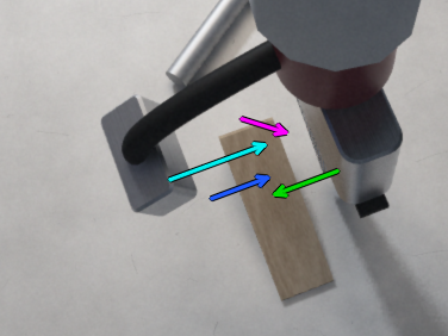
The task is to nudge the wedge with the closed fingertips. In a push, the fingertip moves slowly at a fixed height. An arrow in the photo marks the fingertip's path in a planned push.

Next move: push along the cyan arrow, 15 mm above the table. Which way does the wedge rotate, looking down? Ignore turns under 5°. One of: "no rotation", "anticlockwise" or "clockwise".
clockwise
